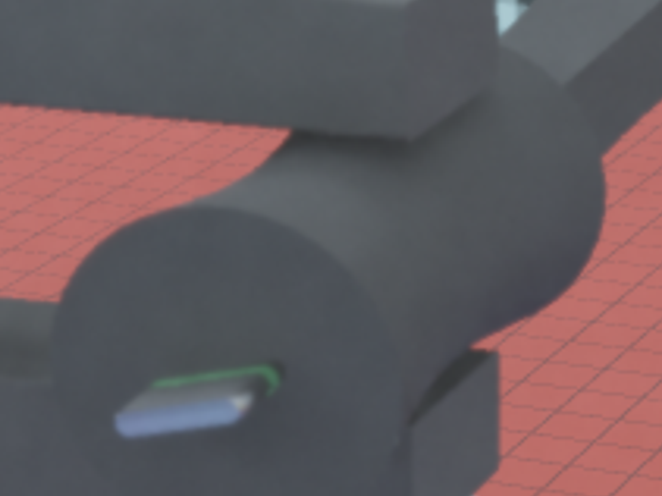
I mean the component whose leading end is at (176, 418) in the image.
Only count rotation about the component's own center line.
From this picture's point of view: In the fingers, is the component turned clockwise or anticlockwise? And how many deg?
anticlockwise, 14.2 degrees
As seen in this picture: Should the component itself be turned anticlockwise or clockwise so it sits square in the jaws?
clockwise
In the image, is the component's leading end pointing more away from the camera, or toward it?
toward
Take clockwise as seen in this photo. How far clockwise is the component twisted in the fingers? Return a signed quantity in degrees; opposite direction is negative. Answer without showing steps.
-14.2
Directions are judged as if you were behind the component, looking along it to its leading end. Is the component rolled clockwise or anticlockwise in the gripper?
clockwise
